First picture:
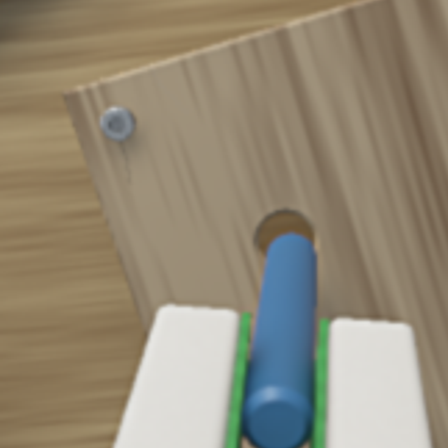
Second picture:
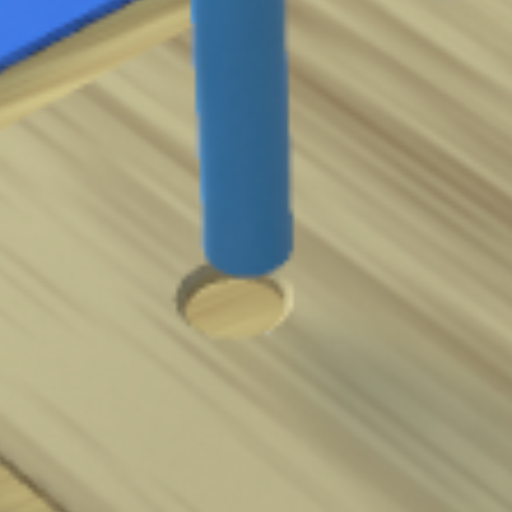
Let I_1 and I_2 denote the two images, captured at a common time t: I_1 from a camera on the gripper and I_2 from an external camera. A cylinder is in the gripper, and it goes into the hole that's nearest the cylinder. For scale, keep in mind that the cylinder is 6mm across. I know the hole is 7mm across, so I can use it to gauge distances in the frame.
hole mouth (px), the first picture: [286, 241]
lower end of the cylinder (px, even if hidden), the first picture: [292, 256]
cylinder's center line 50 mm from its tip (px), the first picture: [278, 412]
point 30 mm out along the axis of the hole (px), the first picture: [279, 314]
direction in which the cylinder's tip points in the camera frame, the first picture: [0.05, -0.25, 0.97]
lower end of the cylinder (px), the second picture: [248, 255]
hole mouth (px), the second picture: [234, 297]
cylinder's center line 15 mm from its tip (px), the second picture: [241, 81]
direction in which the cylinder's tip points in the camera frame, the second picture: [0.01, 0.77, 0.64]
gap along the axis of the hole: 4.2 mm
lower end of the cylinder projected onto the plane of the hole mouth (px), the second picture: [250, 302]
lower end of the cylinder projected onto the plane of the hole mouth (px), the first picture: [292, 247]
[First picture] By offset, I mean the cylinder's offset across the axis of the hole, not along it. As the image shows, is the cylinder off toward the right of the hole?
Yes
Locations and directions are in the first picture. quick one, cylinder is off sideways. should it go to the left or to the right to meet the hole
to the left
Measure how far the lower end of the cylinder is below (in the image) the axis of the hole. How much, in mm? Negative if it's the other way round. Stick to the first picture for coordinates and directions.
0.8
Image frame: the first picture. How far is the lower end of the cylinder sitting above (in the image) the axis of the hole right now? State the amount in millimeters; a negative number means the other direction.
-0.8
